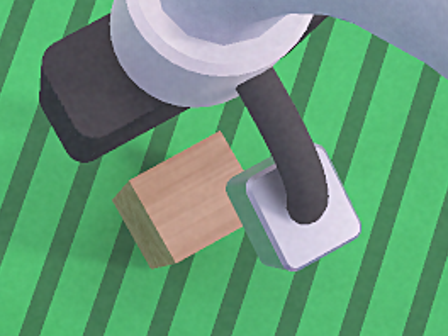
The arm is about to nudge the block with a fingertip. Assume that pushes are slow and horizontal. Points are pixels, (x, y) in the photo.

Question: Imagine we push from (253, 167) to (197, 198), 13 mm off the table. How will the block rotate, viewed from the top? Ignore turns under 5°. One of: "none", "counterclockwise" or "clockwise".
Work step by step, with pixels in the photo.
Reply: In the photo, it goes mostly left.
The center of mass is at (182, 205). Projected to the push's height, it's at (174, 210).
The push's line passes through the center of mass.
Pushing left, through the center of mass, slides it with almost no turn.
Answer: none
